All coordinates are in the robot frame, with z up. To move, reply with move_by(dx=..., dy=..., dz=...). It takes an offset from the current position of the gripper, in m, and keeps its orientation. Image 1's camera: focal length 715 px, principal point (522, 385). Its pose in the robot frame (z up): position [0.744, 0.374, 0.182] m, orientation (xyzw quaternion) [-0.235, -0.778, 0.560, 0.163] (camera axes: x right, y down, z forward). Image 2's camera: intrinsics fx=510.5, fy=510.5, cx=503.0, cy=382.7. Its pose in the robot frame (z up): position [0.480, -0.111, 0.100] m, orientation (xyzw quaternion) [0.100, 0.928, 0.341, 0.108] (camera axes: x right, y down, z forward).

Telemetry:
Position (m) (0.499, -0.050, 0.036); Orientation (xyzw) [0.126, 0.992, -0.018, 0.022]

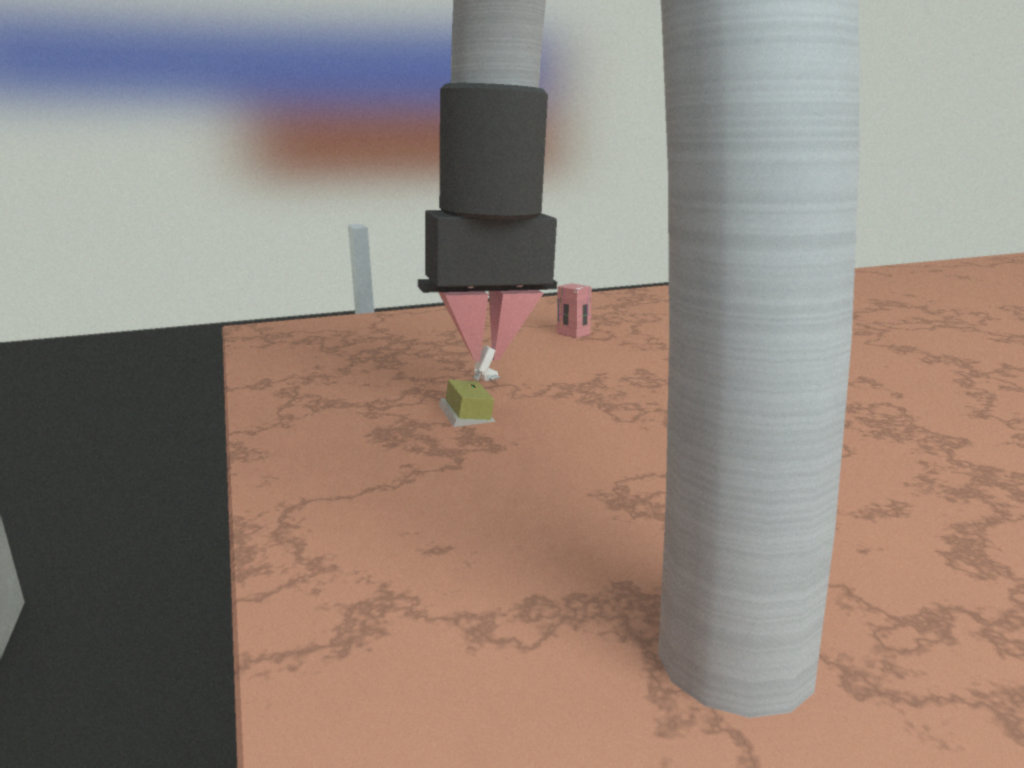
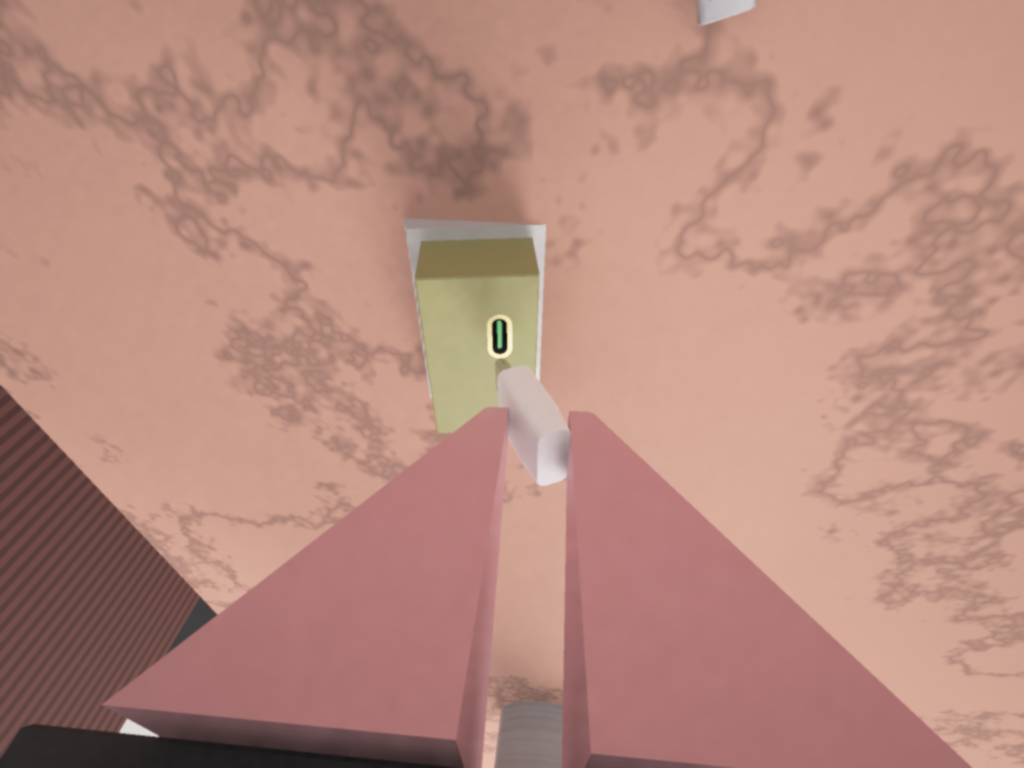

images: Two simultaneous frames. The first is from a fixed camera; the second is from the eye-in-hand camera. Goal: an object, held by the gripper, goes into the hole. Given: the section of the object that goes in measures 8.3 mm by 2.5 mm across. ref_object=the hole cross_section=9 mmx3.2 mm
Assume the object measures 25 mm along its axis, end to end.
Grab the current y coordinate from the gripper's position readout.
-0.050
